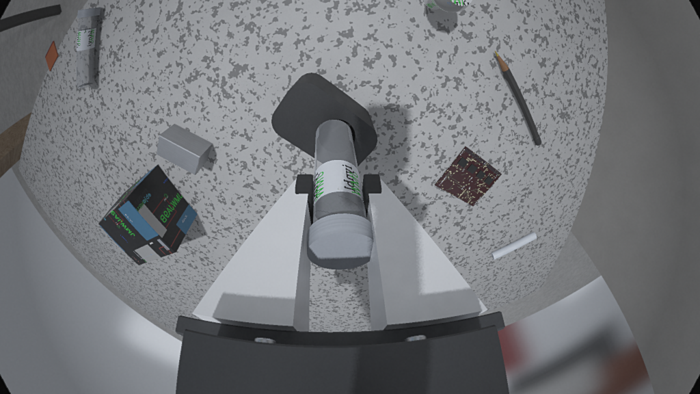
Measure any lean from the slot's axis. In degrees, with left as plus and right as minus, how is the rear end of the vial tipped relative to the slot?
-3°
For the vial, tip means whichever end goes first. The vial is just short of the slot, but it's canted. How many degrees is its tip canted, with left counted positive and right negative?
+3°
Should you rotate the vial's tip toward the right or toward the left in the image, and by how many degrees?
Toward the right, 3°
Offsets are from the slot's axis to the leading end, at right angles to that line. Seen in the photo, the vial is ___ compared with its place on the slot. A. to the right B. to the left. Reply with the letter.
B
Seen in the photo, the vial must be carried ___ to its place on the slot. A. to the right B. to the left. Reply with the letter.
A
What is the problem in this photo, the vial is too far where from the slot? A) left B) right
A
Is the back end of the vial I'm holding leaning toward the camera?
No.
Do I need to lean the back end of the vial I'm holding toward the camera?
Yes.
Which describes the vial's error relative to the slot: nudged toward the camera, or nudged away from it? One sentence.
It's nudged toward the camera.
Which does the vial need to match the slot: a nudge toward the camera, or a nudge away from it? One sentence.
It needs a nudge away from the camera.
